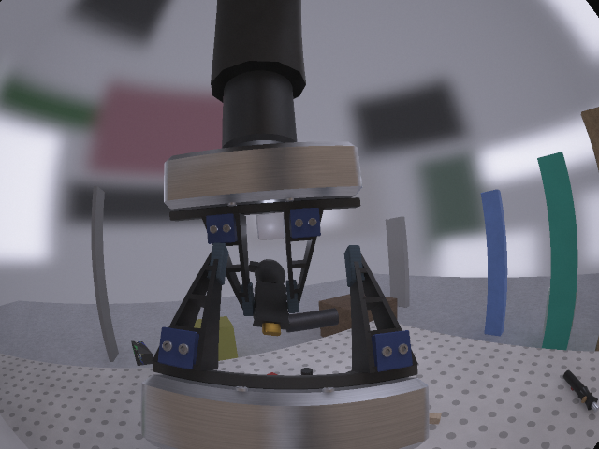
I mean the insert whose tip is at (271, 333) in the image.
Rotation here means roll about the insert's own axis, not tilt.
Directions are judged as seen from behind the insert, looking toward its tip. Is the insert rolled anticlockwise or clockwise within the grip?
Anticlockwise

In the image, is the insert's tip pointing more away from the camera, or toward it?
Toward

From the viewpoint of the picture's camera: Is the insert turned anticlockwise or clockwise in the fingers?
Clockwise

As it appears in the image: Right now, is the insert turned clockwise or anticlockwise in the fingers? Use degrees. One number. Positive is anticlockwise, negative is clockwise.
-18.0
